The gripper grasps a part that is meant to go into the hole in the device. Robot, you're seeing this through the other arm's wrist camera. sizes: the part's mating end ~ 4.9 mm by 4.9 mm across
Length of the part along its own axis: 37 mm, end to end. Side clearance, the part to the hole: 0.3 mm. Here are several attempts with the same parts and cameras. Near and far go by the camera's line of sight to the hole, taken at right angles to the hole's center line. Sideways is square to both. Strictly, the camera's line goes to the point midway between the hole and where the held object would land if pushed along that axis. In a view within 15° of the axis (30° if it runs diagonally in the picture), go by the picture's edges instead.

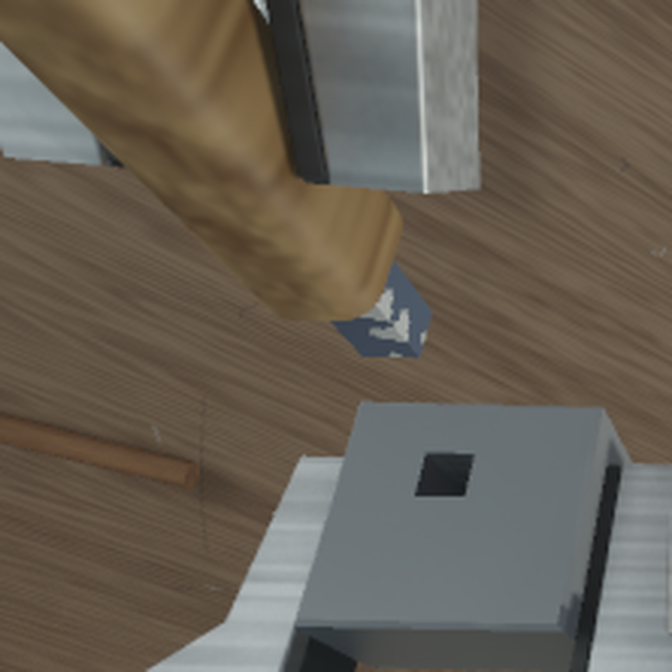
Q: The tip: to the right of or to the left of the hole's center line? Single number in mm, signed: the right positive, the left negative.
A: 5.4
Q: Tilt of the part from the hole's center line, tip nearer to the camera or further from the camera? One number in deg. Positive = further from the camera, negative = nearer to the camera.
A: -1
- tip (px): [399, 335]

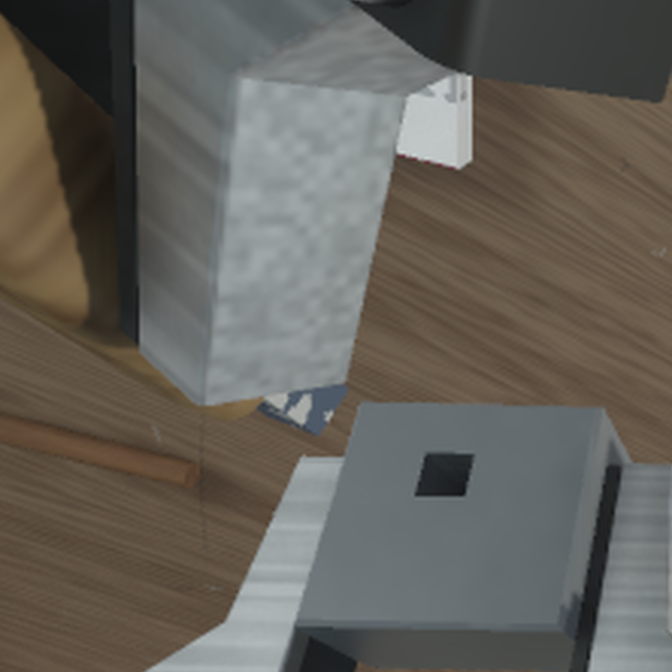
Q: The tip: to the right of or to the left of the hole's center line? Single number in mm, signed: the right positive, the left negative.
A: -4.3
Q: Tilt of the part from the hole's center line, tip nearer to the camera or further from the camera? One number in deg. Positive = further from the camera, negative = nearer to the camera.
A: 4
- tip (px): [310, 404]

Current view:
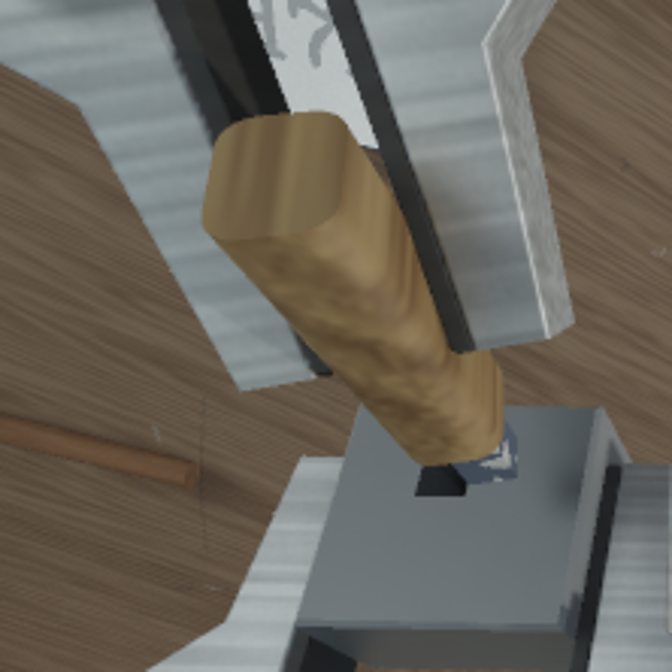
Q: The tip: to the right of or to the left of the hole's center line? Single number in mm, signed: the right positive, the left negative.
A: 4.8
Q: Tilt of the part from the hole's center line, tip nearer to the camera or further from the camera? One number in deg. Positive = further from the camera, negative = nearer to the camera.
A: -1
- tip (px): [494, 462]
